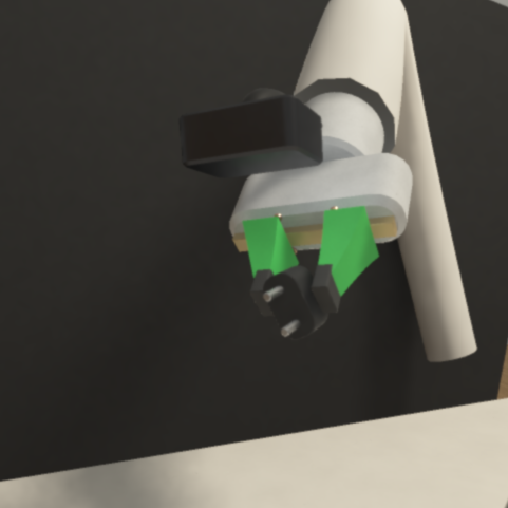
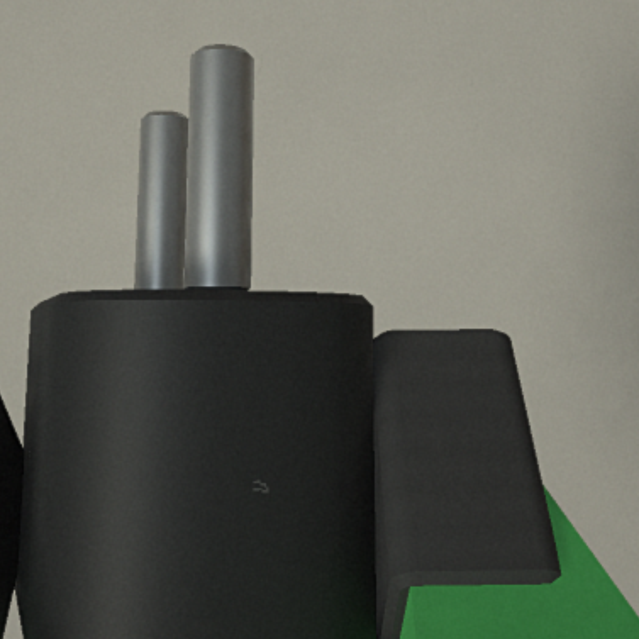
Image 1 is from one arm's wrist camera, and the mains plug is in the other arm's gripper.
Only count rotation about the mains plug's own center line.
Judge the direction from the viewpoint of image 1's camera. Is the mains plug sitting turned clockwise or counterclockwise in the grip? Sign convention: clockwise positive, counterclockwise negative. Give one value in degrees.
-20
